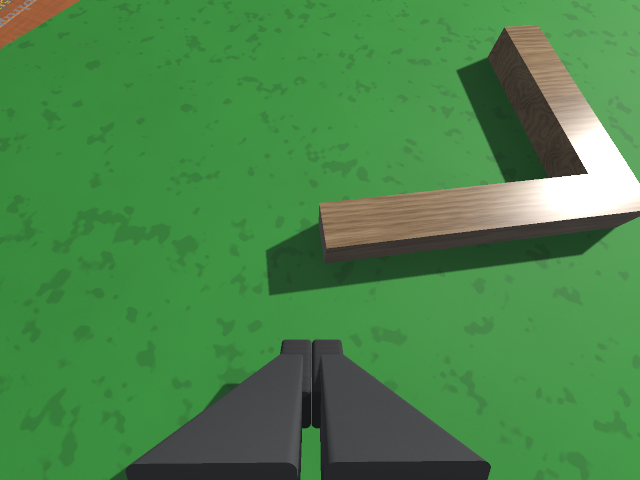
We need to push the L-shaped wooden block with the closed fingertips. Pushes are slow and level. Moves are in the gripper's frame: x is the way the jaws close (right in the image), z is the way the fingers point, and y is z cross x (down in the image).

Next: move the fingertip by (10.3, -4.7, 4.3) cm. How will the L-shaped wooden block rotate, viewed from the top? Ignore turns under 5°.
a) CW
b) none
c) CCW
b

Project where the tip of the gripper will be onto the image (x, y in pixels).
(554, 196)

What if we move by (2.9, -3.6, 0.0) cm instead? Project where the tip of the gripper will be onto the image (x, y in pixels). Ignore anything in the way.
(408, 258)
